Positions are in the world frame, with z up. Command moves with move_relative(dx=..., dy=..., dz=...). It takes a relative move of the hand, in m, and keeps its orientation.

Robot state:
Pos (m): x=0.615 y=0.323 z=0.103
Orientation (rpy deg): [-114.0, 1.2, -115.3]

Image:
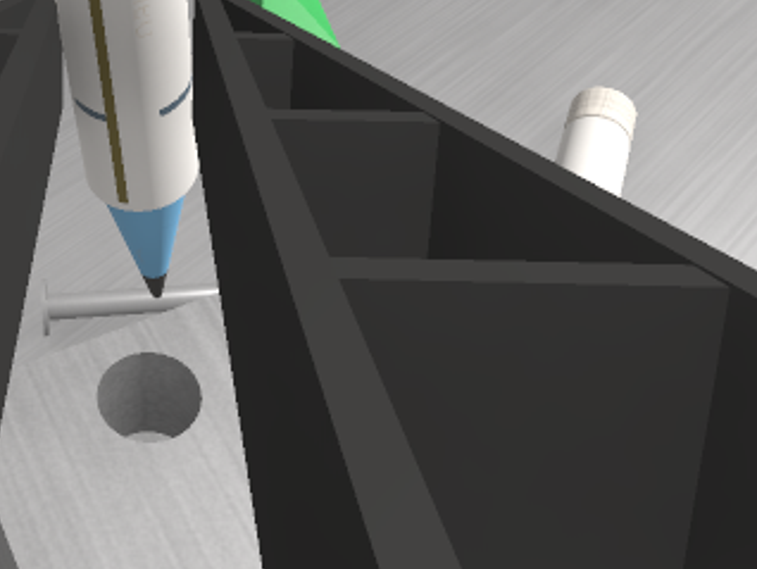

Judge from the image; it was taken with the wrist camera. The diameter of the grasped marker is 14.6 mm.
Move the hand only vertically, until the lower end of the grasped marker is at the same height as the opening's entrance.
move_relative(dx=0.000, dy=0.000, dz=-0.018)
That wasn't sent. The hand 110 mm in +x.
move_relative(dx=0.110, dy=0.000, dz=0.000)
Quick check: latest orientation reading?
[-114.0, 1.2, -115.3]
